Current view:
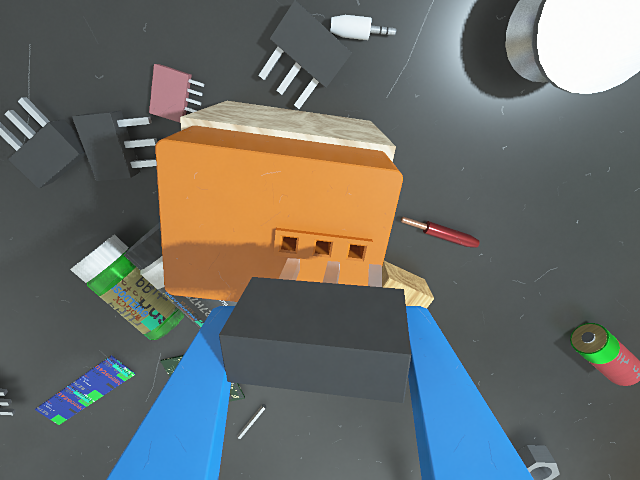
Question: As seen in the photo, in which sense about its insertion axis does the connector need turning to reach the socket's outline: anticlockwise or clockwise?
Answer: clockwise
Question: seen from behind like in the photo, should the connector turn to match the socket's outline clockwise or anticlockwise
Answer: clockwise
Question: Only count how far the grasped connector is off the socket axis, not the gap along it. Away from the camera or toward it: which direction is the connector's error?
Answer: Toward the camera.
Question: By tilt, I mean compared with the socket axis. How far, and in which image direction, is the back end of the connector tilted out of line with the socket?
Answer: 8° to the left
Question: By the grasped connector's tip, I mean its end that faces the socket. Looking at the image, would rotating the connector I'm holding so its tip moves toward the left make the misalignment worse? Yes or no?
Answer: No
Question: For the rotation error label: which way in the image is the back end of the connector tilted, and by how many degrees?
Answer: Left, 8°
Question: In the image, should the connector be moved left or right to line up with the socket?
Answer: Left
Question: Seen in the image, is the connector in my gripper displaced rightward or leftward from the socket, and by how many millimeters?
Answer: Rightward, 3 mm
